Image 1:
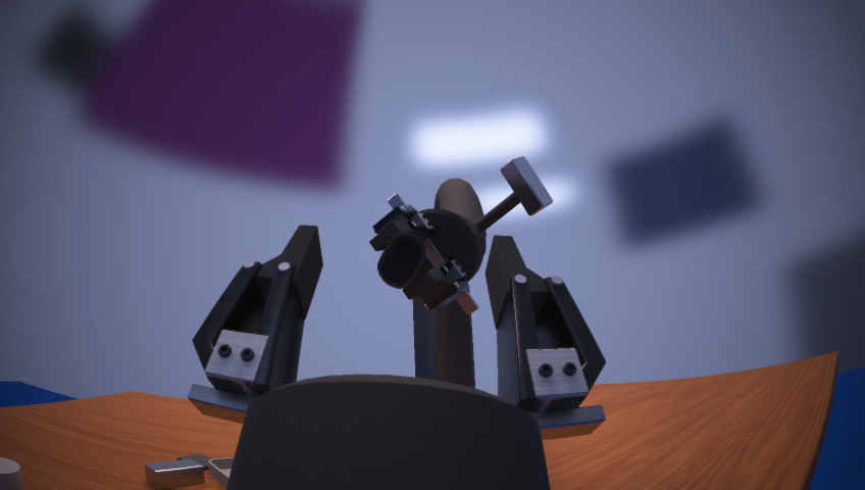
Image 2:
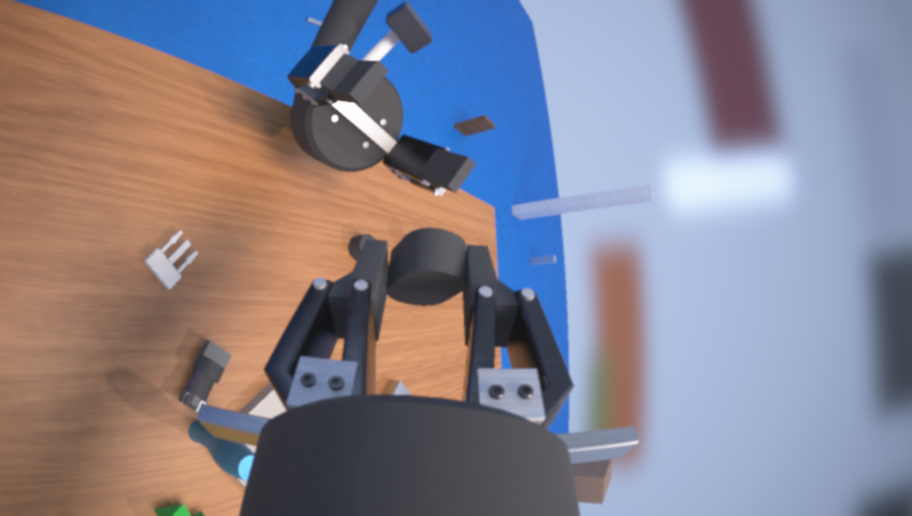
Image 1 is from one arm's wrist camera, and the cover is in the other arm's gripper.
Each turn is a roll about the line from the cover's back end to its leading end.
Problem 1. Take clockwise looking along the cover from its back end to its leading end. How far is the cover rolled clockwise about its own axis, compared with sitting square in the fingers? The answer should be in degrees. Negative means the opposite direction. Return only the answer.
28
